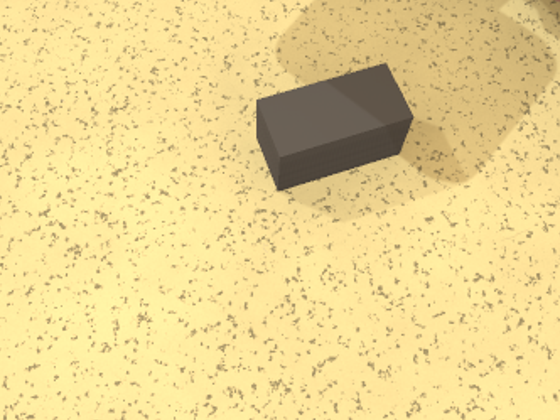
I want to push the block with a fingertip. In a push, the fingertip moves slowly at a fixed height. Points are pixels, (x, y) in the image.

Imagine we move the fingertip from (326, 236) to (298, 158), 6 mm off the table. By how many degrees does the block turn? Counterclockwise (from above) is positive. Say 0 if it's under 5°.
-36
